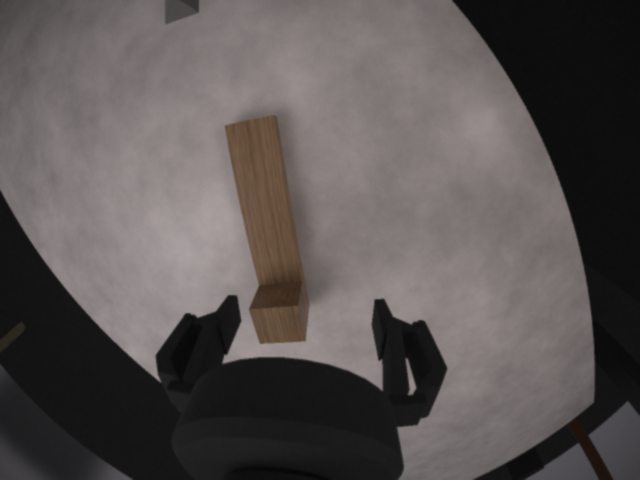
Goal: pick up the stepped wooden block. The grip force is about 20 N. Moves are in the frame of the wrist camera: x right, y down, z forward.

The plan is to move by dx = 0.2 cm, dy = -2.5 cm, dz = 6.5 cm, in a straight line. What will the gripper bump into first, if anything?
The stepped wooden block
